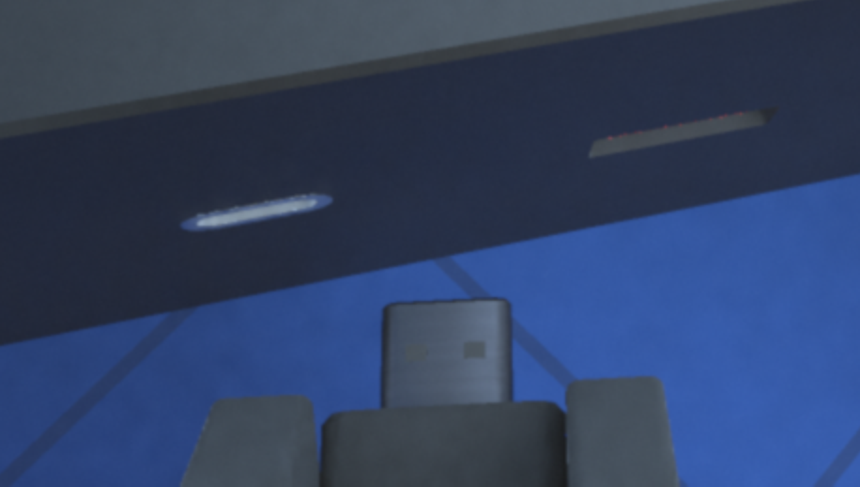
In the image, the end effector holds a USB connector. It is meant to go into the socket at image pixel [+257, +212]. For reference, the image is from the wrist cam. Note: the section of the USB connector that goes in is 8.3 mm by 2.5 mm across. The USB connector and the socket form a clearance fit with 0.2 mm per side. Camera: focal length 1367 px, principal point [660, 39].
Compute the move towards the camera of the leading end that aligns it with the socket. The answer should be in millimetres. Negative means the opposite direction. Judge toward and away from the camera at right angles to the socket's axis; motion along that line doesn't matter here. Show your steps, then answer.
Leading end at [447, 303], socket at [257, 212]
Gap along the axis ≈ 11.3 mm
Pushed straight in, it lands at [417, 137]
Its miss has a component of 46.5 px nearer to the camera
Scale that way ≈ 3.49 px/mm
Offset = 46.5 / 3.49 = 13.3 mm
Final answer: -13.3
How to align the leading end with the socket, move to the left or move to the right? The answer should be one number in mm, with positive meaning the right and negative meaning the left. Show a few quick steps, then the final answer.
Leading end at [447, 303], socket at [257, 212]
Gap along the axis ≈ 11.3 mm
Pushed straight in, it lands at [417, 137]
Its miss has a component of 169.3 px to the right
Scale that way ≈ 14.65 px/mm
Offset = 169.3 / 14.65 = 11.6 mm
Final answer: -11.6
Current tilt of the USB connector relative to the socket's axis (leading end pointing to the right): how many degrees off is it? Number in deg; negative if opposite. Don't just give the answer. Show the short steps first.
Leading end at [447, 303]
10 mm back along its center line: [447, 464]
If it were straight, that would be at [475, 461]
The difference has a component of 29.1 px to the left
At about 16.45 px/mm, that's 29.1 / 16.45 = 1.8 mm
Its tail end leans asin(1.8 / 10) = 10° that way, so its leading end points to the right
Final answer: +10
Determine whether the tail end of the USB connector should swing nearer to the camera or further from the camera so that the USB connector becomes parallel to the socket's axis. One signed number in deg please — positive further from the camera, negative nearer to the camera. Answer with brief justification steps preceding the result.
If it were straight, the USB connector would be seen about 82° from end-on
It's seen about 77° from end-on
Its tail end leans 82 - 77 = 5° nearer to the camera, so its leading end points further from the camera
Final answer: +5
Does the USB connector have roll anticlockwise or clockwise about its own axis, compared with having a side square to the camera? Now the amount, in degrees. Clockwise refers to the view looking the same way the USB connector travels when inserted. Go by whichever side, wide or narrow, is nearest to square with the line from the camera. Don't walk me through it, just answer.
Anticlockwise, 5°
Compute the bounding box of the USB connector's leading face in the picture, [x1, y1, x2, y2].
[382, 296, 511, 309]
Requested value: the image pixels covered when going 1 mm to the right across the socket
14.2
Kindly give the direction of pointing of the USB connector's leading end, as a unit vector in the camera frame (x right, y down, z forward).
[-0.06, -0.91, 0.41]
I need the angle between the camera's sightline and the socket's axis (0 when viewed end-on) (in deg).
77°
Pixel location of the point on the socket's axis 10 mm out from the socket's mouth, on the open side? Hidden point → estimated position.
[276, 347]
